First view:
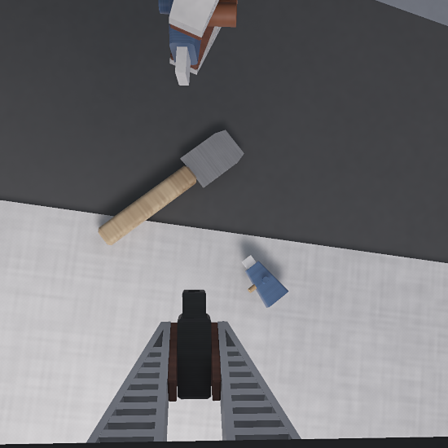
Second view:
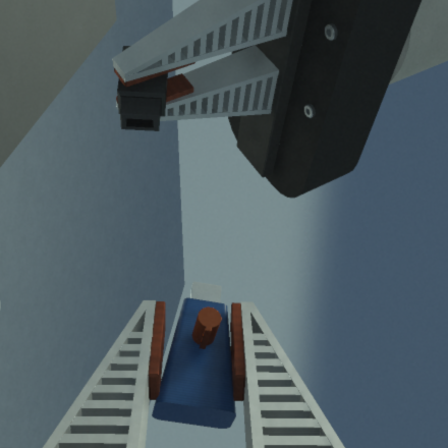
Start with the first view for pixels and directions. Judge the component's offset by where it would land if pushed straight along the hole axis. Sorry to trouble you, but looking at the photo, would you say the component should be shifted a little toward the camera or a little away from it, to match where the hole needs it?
away
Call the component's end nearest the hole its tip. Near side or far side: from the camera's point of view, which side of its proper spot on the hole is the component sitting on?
Near side
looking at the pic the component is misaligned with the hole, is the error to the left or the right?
to the left
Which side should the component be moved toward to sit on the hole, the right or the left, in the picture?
right
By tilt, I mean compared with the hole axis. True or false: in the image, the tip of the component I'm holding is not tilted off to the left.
False
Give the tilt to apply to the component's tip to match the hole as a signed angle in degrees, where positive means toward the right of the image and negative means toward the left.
+4°
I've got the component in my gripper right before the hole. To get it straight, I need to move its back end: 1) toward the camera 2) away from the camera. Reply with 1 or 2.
1
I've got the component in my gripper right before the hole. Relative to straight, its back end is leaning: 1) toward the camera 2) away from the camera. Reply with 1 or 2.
2
